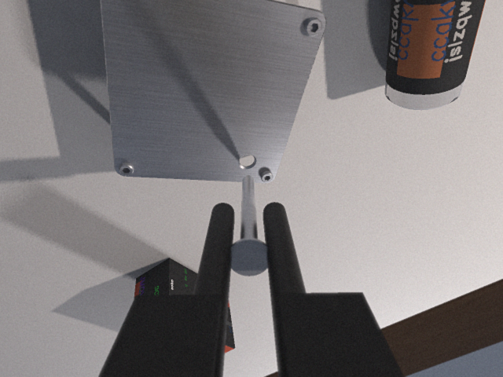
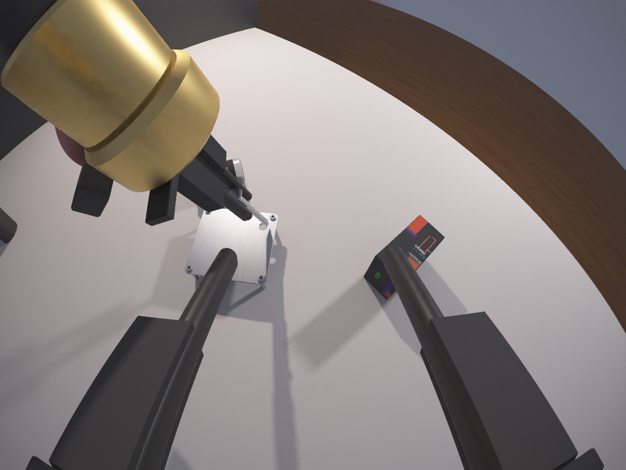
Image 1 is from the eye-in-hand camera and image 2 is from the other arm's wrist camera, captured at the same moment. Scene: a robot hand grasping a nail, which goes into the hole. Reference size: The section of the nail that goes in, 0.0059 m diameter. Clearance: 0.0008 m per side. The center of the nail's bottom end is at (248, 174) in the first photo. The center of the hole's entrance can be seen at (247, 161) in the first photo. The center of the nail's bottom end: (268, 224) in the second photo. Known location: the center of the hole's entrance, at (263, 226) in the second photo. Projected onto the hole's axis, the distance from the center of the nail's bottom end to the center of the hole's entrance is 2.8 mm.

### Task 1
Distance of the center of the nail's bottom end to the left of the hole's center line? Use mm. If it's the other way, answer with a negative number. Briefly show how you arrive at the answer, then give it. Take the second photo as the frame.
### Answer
Tip at (268, 224), hole at (263, 226)
Gap along the axis ≈ 2.8 mm
Pushed straight in, it lands at (268, 226)
Its miss has a component of 5.9 px to the right
Scale that way ≈ 0.97 px/mm
Offset = 5.9 / 0.97 = 6.1 mm
So: -6.1

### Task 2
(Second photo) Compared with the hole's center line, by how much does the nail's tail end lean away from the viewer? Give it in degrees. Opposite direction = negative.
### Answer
-7

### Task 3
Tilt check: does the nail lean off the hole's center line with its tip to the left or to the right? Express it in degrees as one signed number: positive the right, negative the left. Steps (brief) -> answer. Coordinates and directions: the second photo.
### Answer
Tip at (268, 224)
50 mm back along its center line: (246, 204)
If it were straight, that would be at (264, 193)
The difference has a component of 19.6 px to the left
At about 1.15 px/mm, that's 19.6 / 1.15 = 17.0 mm
Its tail end leans asin(17.0 / 50) = 20° that way, so its tip points to the right
So: 20
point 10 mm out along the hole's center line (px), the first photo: (250, 174)
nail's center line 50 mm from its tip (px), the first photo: (248, 224)
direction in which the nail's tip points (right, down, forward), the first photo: [-0.01, -0.39, 0.92]
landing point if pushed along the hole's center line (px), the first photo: (247, 171)

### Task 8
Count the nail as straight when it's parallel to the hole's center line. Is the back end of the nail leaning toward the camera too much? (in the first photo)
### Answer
Yes
